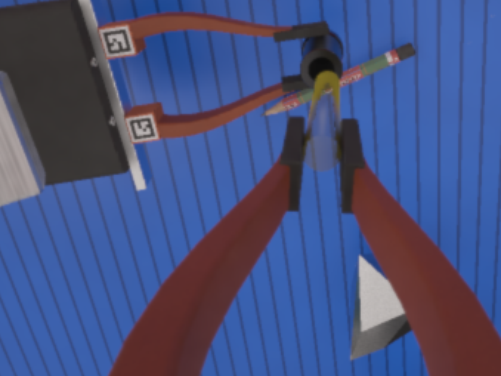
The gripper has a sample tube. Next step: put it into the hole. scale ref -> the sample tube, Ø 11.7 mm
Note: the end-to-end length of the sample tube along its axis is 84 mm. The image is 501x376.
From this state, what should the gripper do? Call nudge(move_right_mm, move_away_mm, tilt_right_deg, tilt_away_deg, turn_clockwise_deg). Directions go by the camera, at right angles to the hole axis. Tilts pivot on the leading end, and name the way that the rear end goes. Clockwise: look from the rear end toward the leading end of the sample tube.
nudge(-3.4, -0.1, 1, 3, 0)

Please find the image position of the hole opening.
(321, 70)

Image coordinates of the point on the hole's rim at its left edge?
(307, 69)

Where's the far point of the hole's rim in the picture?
(320, 83)

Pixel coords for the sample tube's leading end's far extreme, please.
(327, 93)

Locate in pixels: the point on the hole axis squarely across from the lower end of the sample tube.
(320, 82)

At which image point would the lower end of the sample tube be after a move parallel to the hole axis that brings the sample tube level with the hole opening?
(327, 70)

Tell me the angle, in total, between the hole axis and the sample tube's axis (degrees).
2.9°
